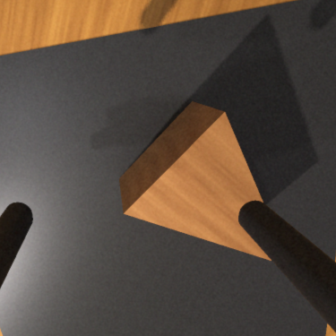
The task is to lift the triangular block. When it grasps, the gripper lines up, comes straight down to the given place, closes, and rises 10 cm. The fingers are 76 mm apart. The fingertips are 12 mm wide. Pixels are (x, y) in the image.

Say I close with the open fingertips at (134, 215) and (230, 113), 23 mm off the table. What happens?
It's held firmly, and lifts cleanly.
